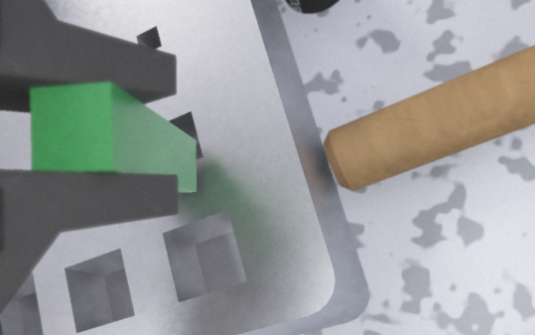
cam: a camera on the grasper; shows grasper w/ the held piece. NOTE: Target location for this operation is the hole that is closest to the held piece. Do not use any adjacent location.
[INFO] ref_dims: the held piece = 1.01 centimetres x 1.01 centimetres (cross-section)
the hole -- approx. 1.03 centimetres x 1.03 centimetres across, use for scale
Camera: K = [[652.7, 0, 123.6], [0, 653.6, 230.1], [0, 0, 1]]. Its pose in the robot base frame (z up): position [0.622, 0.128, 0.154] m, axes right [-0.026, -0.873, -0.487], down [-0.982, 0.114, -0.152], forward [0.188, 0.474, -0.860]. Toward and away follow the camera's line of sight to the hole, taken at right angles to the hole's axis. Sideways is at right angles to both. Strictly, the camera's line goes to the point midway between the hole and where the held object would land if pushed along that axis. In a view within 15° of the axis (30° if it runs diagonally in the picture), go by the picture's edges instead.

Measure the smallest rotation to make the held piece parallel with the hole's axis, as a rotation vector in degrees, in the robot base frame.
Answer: [-12, 11, 0]
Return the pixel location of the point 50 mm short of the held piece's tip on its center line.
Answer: (84, 133)
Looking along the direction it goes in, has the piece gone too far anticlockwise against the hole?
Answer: No
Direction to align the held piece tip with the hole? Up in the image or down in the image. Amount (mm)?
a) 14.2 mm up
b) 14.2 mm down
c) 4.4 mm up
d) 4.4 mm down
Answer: c
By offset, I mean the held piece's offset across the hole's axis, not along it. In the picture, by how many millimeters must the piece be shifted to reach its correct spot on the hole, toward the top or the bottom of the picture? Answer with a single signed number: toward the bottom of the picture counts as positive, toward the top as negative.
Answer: -4.4 mm
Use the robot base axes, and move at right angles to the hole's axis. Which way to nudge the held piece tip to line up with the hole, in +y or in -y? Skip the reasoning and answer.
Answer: +y
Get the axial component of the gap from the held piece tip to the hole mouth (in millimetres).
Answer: 3.6 mm
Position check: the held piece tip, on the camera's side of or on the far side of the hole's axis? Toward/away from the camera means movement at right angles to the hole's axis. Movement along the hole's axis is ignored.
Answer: camera's side
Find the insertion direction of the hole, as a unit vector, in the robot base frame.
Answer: [0.00, 0.00, -1.00]
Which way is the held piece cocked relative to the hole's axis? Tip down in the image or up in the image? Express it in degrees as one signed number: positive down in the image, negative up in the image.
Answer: -1
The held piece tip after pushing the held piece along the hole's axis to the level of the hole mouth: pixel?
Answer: (178, 171)
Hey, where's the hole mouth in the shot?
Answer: (174, 143)
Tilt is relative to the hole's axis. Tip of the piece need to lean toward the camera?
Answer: Yes
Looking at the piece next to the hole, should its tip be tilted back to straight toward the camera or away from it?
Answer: Its tip should be tilted back toward the camera.
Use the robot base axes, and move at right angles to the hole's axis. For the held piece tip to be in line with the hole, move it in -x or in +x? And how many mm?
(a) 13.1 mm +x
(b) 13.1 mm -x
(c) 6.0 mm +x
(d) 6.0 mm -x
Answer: c
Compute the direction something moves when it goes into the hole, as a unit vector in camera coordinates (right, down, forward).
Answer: [0.49, 0.15, 0.86]
